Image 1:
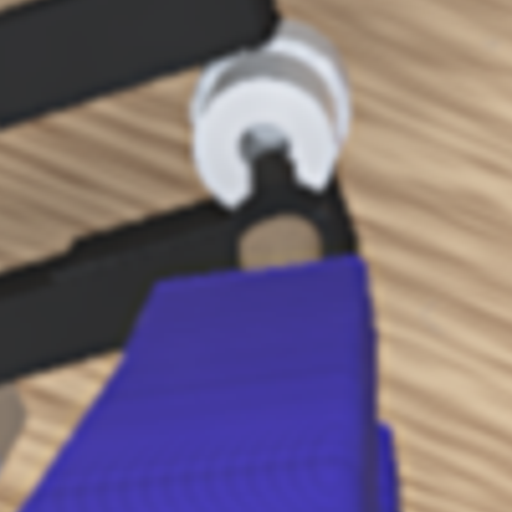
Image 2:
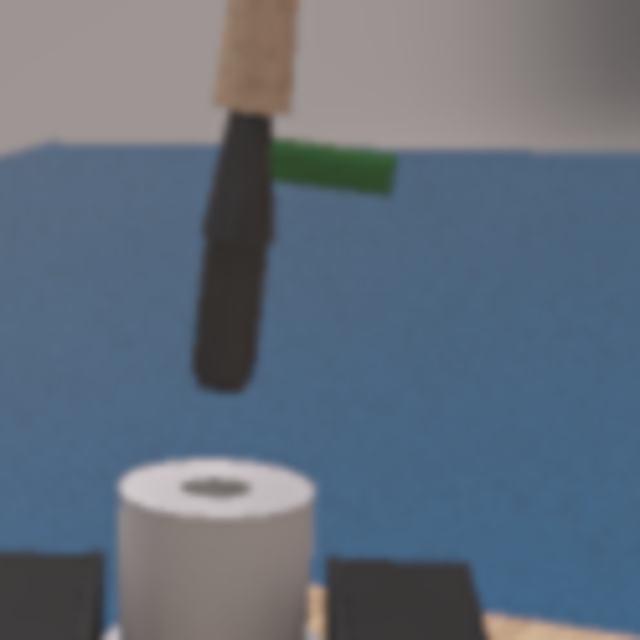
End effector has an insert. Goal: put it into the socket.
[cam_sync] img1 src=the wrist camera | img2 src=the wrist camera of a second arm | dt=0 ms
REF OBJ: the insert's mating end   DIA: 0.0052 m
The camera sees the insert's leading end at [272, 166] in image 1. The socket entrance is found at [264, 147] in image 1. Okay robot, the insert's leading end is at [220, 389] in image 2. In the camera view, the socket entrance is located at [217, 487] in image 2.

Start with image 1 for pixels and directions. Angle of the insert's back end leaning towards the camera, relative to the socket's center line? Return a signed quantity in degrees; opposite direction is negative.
-3
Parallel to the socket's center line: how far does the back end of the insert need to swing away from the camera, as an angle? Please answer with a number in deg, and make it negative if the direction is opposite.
-3
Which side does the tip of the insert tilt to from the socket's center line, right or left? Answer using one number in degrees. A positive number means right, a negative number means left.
-5
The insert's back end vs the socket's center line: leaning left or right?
Right
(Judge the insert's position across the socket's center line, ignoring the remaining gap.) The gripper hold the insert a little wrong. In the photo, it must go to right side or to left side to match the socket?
Left side
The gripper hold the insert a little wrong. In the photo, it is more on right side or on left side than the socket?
Right side
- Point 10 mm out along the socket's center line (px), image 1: [258, 175]
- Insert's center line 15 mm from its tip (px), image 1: [277, 220]
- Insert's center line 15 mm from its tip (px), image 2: [241, 201]
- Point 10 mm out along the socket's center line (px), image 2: [219, 366]
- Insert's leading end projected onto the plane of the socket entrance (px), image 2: [218, 483]
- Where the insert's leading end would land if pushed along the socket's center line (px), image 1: [276, 145]
